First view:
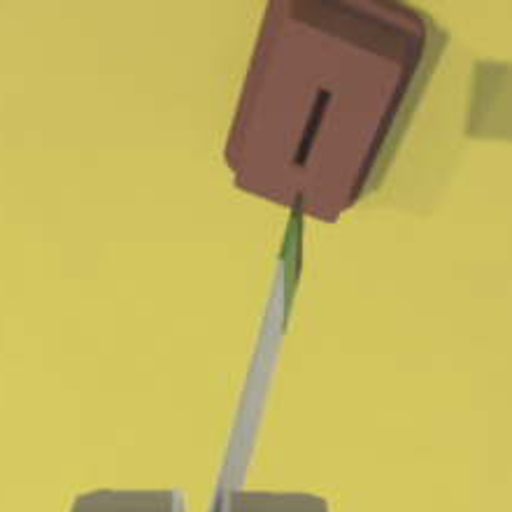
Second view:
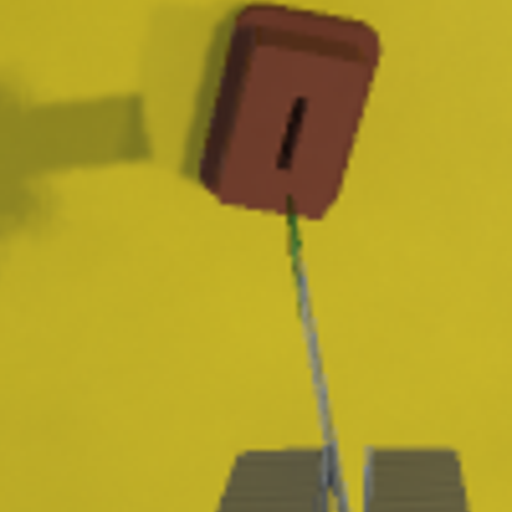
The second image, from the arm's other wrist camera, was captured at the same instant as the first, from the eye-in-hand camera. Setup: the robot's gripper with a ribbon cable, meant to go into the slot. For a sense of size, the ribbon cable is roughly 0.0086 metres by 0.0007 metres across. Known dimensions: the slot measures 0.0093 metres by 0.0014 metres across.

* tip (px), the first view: (299, 230)
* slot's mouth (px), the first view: (312, 130)
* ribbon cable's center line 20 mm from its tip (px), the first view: (260, 375)
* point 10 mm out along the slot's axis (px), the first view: (299, 187)
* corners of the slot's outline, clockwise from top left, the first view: (320, 89), (332, 95), (304, 168), (293, 163)
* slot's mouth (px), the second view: (291, 135)
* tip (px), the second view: (291, 229)
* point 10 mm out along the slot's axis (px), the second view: (296, 180)
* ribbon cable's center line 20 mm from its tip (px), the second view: (312, 346)
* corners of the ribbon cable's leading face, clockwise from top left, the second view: (285, 194), (292, 193), (297, 263), (291, 264)
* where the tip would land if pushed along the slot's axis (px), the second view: (282, 143)
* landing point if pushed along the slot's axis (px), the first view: (322, 123)
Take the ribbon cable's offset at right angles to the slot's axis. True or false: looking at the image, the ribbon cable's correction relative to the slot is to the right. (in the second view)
True
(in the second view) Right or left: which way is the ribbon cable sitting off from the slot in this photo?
left
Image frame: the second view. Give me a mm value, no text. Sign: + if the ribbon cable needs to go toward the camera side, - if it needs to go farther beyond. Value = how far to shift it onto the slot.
0.9
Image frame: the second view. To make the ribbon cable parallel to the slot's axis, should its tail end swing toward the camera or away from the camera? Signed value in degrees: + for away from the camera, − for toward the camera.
-1
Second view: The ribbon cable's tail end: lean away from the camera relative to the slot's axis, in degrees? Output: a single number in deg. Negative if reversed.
1
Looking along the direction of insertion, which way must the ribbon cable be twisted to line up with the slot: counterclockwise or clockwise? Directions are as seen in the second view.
clockwise
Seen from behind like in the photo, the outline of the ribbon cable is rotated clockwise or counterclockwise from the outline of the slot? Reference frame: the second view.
counterclockwise
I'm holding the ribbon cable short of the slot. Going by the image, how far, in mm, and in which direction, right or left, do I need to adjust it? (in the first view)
0.9 mm, left
